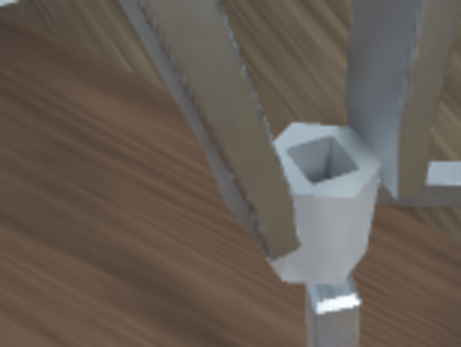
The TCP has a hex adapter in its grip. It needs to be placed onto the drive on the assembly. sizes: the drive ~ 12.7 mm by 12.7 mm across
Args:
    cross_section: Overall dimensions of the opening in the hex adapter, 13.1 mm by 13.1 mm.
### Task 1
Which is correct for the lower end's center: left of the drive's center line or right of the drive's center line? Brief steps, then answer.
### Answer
Lower end at [311, 249], drive at [332, 285]
Gap along the axis ≈ 12.7 mm
Pushed straight on, it lands at [311, 280]
Its miss has a component of 20.8 px left
Scale that way ≈ 3.75 px/mm
Offset = 20.8 / 3.75 = 5.5 mm
Answer: Left

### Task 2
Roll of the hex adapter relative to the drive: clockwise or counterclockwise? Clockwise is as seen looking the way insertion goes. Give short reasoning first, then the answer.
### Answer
Across its lower end, its midline runs from [269, 263] to [351, 235]
Matched to the drive, that would run from [264, 254] to [356, 244]
So it's rolled about 16° counterclockwise
Answer: Counterclockwise

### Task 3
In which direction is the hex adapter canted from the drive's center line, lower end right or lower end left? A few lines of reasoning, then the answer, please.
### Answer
Lower end at [311, 249]
20 mm back along its center line: [318, 188]
If it were straight, that would be at [309, 192]
The difference has a component of 8.8 px right
At about 4.21 px/mm, that's 8.8 / 4.21 = 2.1 mm
Its back end leans asin(2.1 / 20) = 6° that way, so its lower end points left
Answer: Left
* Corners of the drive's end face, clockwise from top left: [308, 274], [346, 266], [356, 297], [318, 305]
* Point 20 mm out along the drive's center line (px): [332, 234]
